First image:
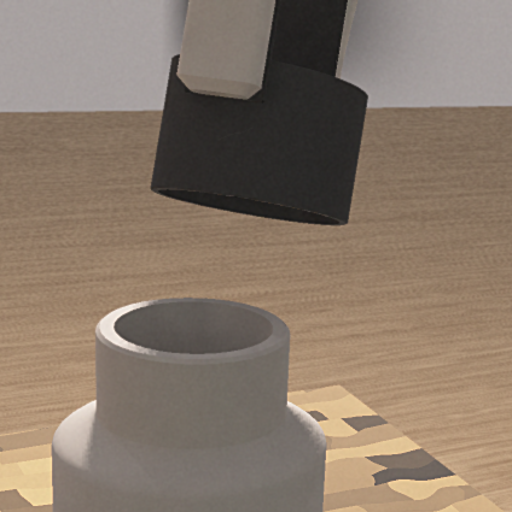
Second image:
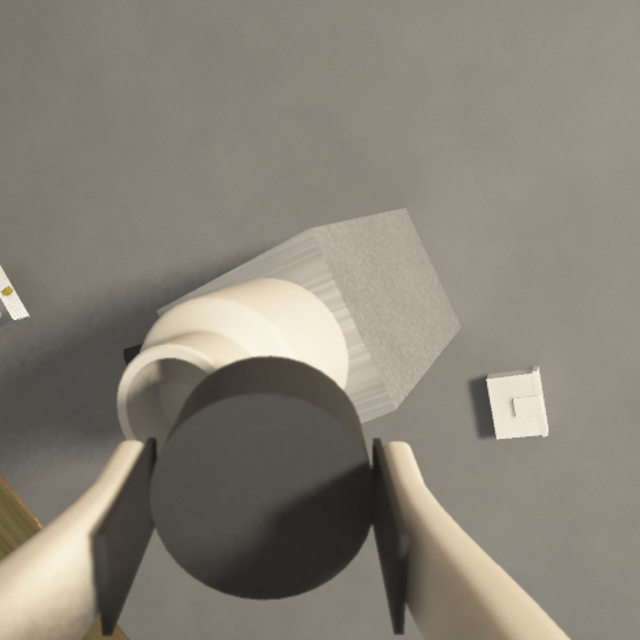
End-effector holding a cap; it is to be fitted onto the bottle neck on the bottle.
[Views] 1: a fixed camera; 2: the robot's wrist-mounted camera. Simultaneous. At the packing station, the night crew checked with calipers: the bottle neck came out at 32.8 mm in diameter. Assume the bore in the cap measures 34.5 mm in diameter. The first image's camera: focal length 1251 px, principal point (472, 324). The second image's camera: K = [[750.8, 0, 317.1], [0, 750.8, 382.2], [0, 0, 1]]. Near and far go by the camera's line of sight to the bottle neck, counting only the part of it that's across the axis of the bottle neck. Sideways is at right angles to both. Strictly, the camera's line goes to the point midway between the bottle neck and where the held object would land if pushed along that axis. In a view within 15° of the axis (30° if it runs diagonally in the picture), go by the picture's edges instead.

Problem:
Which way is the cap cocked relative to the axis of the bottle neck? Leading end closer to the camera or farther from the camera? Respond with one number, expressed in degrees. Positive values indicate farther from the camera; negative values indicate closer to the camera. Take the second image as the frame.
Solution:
16.0

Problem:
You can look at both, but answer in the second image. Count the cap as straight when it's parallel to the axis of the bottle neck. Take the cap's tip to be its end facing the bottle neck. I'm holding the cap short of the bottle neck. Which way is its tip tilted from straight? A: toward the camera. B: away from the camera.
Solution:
B

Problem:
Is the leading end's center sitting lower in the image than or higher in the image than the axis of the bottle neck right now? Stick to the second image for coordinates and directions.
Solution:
lower

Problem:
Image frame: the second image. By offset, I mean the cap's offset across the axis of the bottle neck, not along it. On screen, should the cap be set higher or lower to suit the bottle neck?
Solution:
higher

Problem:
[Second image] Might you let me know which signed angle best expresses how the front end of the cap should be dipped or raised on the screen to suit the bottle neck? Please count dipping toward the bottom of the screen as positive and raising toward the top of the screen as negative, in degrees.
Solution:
+12.7°

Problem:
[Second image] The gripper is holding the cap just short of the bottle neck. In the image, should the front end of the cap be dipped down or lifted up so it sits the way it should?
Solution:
down

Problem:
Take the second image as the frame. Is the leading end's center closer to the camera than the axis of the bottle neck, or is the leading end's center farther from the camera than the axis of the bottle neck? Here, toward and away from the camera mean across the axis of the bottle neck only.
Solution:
closer
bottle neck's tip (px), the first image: (194, 326)
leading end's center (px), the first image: (250, 207)
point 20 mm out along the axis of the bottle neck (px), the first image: (196, 214)
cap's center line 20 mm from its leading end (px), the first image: (267, 104)
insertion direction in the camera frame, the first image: [-0.09, 0.94, 0.32]
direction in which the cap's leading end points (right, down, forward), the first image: [-0.16, 0.99, -0.02]
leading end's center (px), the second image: (269, 446)
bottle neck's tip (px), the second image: (177, 415)
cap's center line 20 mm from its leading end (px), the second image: (264, 489)
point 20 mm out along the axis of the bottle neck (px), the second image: (128, 444)
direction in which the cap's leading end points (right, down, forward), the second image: [-0.02, -0.28, 0.96]
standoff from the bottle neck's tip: 15 mm
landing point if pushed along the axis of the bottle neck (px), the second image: (295, 424)
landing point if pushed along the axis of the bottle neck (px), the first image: (247, 280)

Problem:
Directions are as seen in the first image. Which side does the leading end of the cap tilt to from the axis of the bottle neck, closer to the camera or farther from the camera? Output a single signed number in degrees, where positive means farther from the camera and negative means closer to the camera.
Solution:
-18.9

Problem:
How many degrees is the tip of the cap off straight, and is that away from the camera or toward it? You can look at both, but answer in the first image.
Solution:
18.9°, toward the camera
